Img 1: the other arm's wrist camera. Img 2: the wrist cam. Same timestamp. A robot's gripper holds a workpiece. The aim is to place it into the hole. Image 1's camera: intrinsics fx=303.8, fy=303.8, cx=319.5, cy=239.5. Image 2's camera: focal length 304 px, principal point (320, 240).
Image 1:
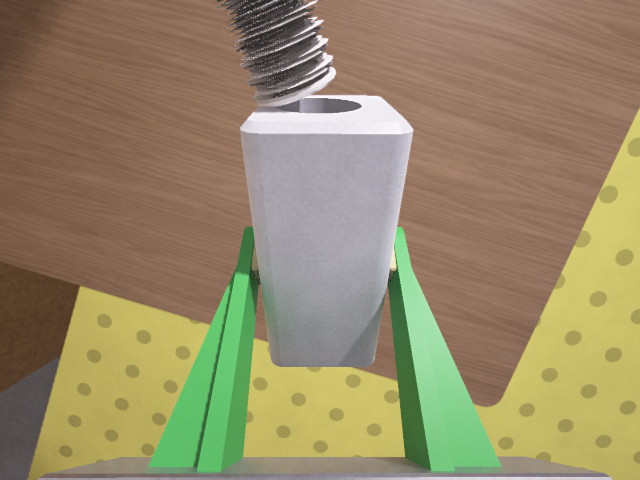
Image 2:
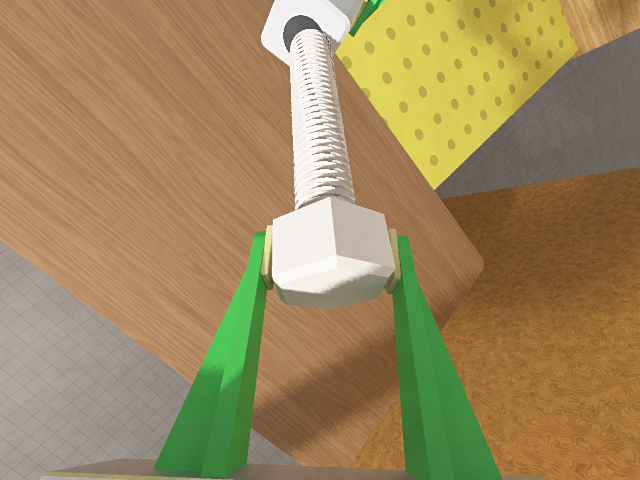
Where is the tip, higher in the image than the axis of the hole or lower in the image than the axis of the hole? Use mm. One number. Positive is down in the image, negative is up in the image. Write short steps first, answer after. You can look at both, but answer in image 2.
Tip at (310, 50), hole at (303, 40)
Gap along the axis ≈ 3.2 mm
Pushed straight in, it lands at (312, 47)
Its miss has a component of 5.8 px down in the image
Scale that way ≈ 2.3 px/mm
Offset = 5.8 / 2.3 = 2.5 mm
Final answer: +2.5
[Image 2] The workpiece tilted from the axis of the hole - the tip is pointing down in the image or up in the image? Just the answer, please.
up
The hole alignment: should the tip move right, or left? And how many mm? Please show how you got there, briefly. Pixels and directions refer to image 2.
Tip at (310, 50), hole at (303, 40)
Gap along the axis ≈ 3.2 mm
Pushed straight in, it lands at (312, 47)
Its miss has a component of 8.6 px right
Scale that way ≈ 2.03 px/mm
Offset = 8.6 / 2.03 = 4.2 mm
Final answer: left, 4.2 mm
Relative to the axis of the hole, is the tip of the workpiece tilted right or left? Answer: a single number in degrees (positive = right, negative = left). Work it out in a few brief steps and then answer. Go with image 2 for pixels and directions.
Tip at (310, 50)
50 mm back along its center line: (317, 121)
If it were straight, that would be at (273, 111)
The difference has a component of 41.5 px right
At about 2.49 px/mm, that's 41.5 / 2.49 = 16.7 mm
Its tail end leans asin(16.7 / 50) = 20° that way, so its tip points left
Final answer: -20
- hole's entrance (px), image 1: (317, 104)
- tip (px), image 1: (296, 89)
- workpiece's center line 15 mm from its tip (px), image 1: (269, 12)
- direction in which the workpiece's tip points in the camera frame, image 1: [0.31, 0.72, 0.62]
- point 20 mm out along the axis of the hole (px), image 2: (290, 61)
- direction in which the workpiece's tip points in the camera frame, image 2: [-0.07, -0.86, 0.50]
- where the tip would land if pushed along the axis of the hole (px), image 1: (296, 104)
